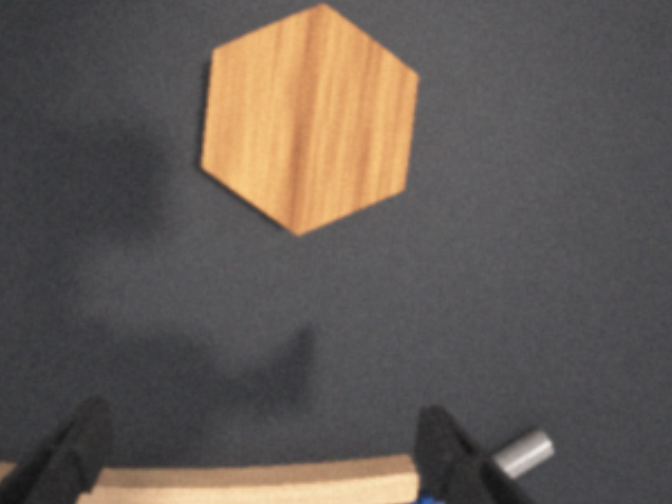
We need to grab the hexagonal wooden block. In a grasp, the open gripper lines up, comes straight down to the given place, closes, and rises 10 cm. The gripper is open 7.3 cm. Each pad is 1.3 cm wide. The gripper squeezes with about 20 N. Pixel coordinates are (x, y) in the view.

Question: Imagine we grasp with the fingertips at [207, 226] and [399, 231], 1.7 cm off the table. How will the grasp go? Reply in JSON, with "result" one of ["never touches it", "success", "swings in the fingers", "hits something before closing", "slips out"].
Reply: {"result": "slips out"}
